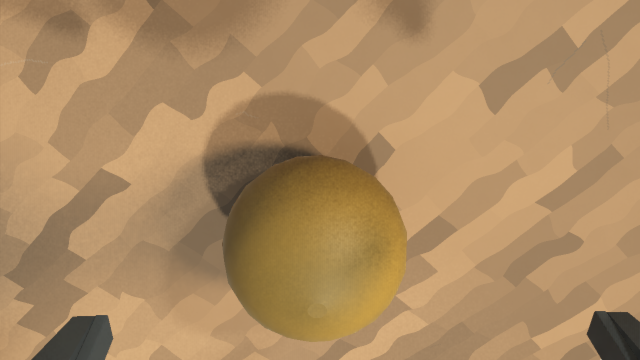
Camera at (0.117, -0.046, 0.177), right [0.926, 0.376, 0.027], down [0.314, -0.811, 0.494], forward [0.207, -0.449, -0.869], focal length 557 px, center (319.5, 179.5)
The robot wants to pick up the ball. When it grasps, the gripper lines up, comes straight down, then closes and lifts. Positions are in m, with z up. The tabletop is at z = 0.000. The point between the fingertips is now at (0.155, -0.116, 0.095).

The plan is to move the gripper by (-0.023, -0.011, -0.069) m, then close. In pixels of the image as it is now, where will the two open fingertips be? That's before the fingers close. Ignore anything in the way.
(96, 167) and (408, 167)

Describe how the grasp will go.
A finger catches its edge, and pushes it aside.
